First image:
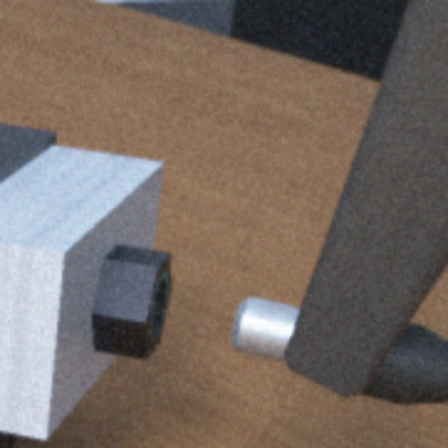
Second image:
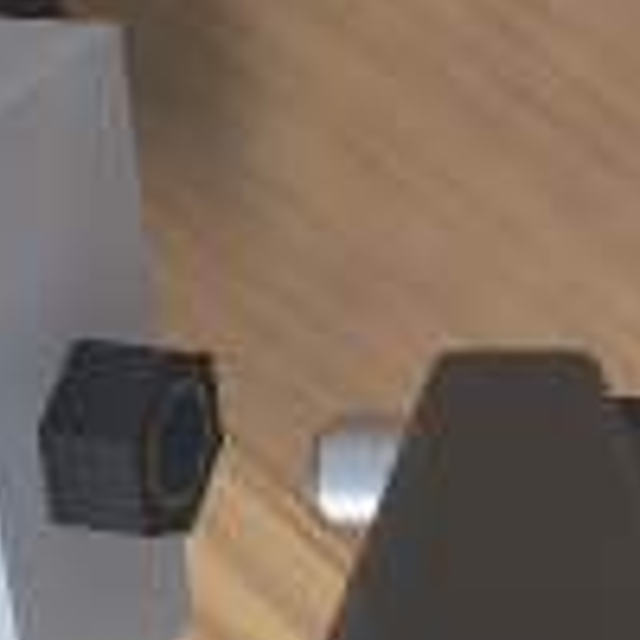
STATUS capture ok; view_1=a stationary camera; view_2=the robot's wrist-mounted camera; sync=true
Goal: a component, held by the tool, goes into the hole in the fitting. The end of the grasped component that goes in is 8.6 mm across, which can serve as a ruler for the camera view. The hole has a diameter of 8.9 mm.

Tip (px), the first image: [235, 321]
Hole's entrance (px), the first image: [158, 306]
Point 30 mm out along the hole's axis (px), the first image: [350, 340]
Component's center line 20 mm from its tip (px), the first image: [363, 353]
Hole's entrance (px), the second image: [180, 442]
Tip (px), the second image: [320, 466]
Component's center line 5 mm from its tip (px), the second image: [379, 468]
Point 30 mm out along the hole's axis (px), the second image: [530, 487]
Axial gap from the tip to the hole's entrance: 12.3 mm
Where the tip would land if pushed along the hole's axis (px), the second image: [181, 448]
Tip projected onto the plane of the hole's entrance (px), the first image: [157, 308]
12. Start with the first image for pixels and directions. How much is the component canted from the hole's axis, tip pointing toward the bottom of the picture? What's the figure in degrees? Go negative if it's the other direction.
-4
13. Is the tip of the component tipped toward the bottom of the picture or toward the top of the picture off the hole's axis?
Up
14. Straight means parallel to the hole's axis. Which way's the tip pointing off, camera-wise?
Toward the camera.
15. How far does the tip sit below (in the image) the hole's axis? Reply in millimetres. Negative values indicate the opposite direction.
+0.3
